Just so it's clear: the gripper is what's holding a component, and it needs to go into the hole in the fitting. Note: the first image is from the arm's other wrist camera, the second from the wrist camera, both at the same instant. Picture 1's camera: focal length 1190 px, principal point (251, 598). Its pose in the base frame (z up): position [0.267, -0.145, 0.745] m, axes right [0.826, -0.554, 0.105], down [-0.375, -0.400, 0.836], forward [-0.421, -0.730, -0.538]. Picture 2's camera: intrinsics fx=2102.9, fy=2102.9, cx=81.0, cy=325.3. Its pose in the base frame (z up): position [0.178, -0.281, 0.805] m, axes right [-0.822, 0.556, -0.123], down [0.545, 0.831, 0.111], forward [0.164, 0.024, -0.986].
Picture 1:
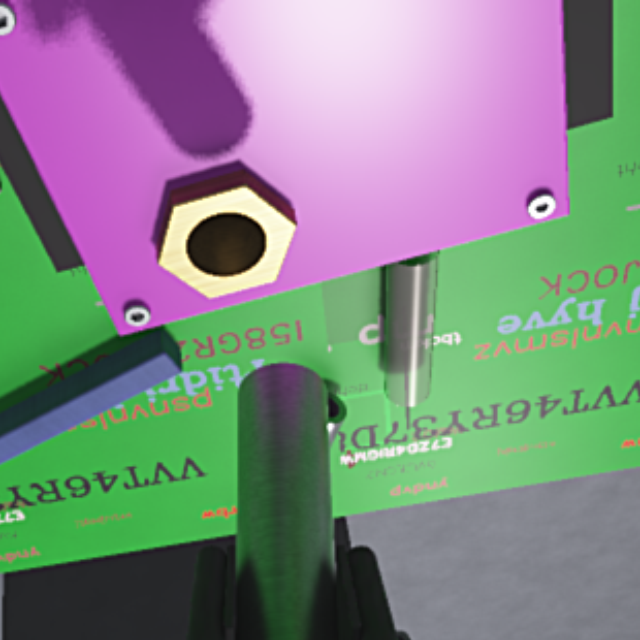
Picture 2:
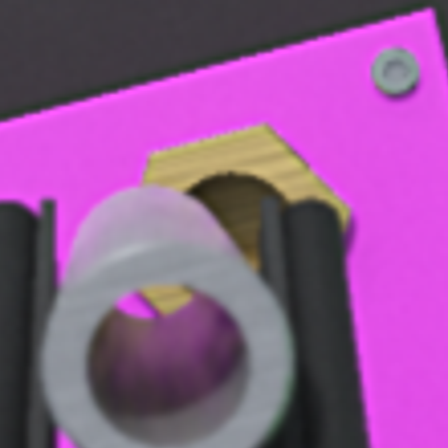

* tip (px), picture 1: (282, 394)
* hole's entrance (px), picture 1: (226, 245)
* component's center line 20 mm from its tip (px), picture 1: (284, 490)
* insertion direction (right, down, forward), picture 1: [-0.11, -0.84, 0.54]
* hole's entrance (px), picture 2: (232, 240)
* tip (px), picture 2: (149, 265)
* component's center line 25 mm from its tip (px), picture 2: (154, 290)
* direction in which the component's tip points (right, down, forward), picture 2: [0.02, -0.11, 0.99]
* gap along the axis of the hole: 36.5 mm
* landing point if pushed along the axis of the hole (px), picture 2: (180, 237)
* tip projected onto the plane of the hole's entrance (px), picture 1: (258, 244)
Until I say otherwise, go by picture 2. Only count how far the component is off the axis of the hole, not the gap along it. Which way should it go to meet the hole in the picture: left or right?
Right
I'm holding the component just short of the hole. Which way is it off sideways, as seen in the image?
Left.
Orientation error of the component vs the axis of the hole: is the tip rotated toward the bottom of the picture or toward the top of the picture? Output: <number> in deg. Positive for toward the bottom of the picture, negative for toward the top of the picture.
0
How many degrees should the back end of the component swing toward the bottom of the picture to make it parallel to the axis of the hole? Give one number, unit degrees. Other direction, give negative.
0
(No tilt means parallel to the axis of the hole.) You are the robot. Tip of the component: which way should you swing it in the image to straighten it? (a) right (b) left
a
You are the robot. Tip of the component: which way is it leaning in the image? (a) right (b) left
b
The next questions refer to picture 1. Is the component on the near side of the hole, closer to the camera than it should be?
No
